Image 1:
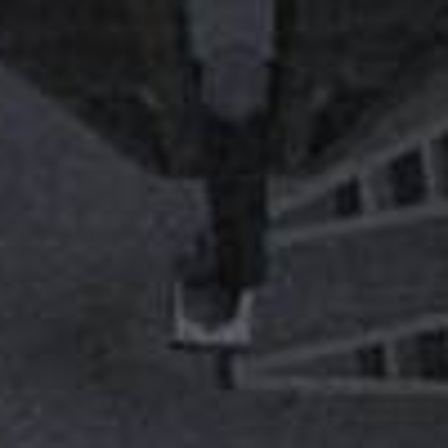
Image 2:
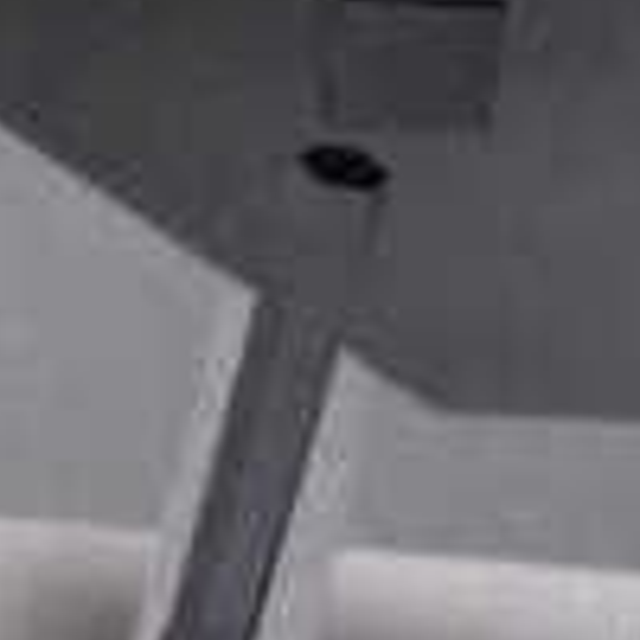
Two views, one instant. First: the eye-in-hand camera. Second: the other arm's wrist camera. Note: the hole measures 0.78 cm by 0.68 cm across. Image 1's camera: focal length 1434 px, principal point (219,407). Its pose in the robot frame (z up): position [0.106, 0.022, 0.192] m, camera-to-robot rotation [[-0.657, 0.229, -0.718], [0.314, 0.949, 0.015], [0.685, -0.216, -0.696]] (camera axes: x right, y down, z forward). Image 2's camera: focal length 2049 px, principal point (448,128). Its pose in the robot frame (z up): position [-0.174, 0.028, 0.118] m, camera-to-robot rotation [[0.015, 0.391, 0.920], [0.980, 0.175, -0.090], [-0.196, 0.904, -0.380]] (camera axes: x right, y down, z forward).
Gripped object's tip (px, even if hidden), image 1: (241,269)
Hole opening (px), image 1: (212,300)
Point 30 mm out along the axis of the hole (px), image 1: (221,281)
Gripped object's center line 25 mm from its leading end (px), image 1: (239,221)
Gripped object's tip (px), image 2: (344,163)
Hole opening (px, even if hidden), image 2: (395,106)
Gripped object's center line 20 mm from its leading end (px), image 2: (279,394)
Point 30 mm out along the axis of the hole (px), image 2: (348,458)
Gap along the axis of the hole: 3.2 mm
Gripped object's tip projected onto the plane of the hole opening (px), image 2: (349,122)
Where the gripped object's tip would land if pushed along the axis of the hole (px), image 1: (240,271)
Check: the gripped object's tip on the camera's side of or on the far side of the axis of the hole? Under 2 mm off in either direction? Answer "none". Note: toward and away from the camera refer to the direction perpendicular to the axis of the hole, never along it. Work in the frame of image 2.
Camera's side
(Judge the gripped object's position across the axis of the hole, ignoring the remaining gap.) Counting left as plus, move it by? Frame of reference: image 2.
-3.1 mm
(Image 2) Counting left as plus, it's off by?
3.1 mm
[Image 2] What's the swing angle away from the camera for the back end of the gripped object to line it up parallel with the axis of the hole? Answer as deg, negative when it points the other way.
-2
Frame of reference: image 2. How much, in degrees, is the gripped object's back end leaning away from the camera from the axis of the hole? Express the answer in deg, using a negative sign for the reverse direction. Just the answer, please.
2
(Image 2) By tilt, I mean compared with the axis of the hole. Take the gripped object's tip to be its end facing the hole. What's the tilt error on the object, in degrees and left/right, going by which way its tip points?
8° right
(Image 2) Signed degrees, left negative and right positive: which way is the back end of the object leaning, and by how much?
-8°
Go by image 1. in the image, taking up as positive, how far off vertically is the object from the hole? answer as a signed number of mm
+3.9 mm
